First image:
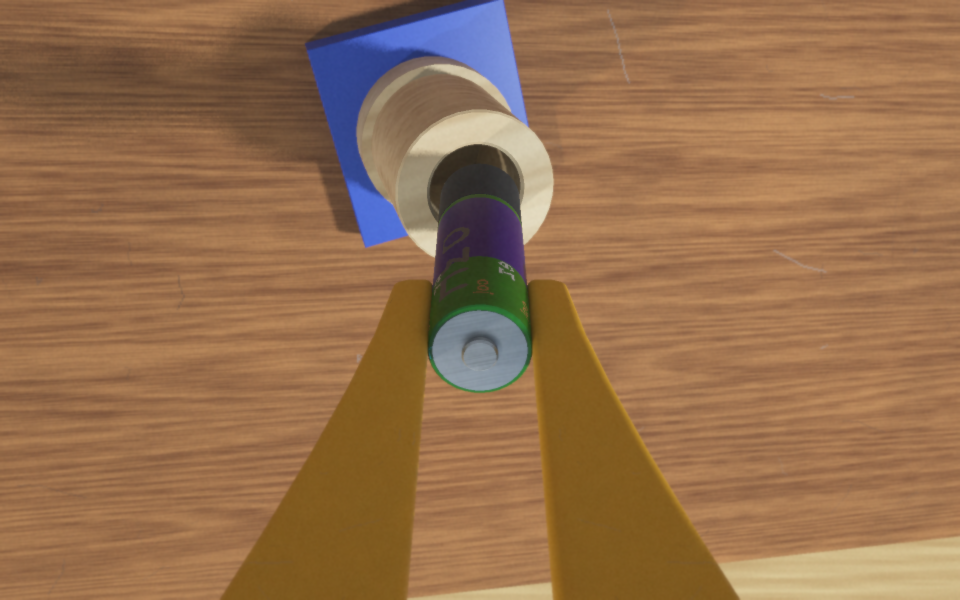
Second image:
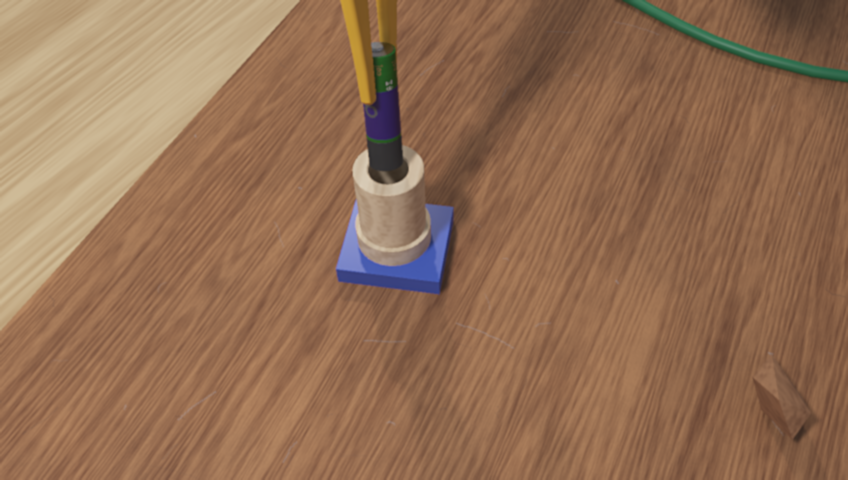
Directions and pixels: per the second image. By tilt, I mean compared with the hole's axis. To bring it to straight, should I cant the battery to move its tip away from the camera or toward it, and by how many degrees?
Tip away from the camera, 14°

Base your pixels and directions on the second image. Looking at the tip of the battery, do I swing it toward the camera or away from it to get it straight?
Away

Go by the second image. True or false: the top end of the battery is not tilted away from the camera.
False

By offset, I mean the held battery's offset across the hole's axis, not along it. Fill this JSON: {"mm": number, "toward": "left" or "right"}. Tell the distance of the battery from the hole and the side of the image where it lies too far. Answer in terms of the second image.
{"mm": 0.7, "toward": "left"}

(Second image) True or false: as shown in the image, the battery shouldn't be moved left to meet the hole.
True
